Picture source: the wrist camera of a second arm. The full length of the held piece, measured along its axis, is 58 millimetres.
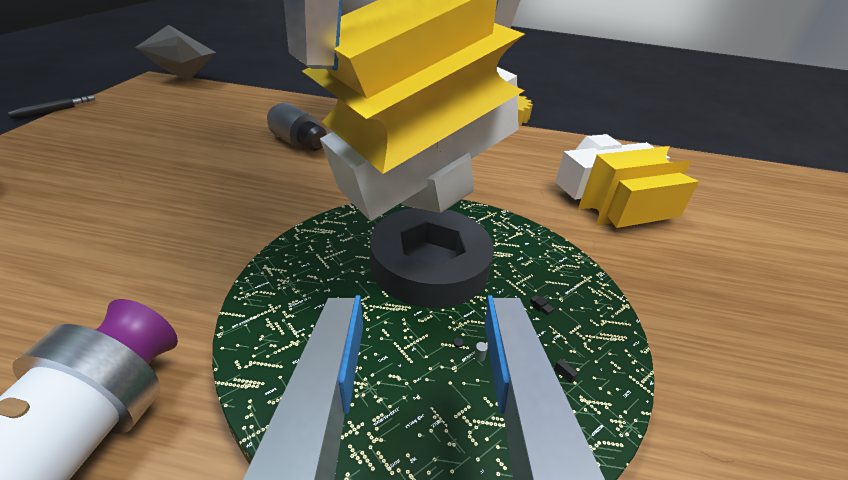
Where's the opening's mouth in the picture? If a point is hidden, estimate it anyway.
[432, 241]
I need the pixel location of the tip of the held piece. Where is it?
[435, 185]
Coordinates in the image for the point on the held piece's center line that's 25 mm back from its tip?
[423, 123]
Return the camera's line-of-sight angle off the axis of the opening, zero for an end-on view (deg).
52
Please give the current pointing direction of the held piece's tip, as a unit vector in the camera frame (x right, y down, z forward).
[0.16, 0.66, 0.74]
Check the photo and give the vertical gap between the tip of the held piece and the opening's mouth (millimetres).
33.1
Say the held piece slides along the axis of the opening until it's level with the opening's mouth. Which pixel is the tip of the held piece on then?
[427, 259]
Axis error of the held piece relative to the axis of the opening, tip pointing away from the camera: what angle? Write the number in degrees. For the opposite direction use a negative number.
+12
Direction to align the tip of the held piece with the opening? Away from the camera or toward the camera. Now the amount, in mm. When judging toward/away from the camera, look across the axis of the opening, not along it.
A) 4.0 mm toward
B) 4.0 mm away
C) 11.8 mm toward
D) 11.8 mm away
D
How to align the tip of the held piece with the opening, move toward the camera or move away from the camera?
Away
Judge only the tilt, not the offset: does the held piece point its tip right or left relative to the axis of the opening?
Right
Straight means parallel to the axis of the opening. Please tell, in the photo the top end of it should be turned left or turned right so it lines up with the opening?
right
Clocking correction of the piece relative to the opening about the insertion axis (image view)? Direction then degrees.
CCW 2 deg
